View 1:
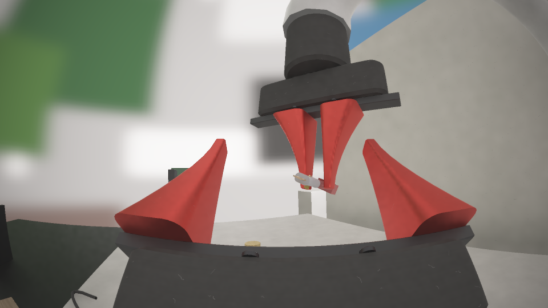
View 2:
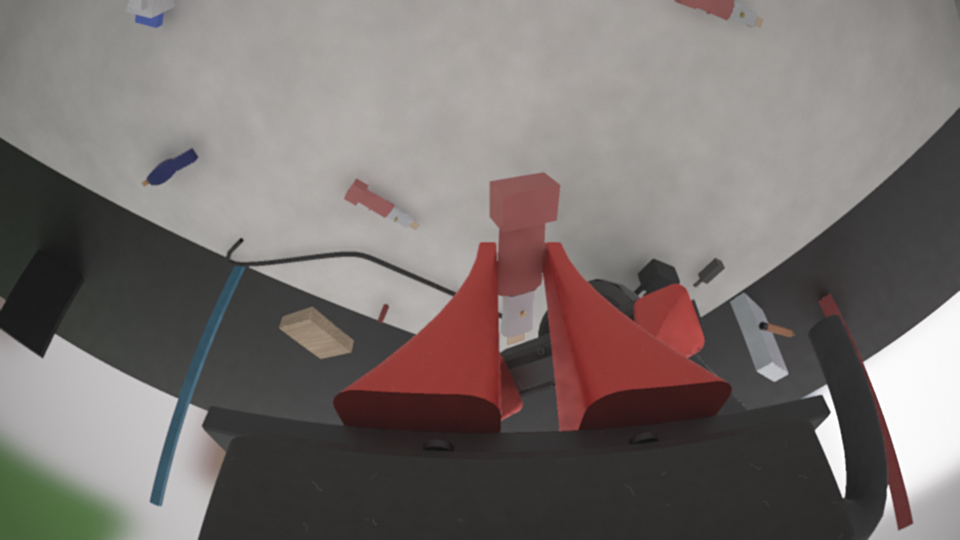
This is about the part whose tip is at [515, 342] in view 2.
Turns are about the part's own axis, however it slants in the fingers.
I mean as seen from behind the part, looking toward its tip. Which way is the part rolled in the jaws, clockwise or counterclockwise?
Counterclockwise
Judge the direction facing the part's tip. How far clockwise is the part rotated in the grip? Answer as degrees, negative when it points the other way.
+23
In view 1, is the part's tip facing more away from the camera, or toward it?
Toward
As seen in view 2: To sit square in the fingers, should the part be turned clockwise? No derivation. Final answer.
Yes
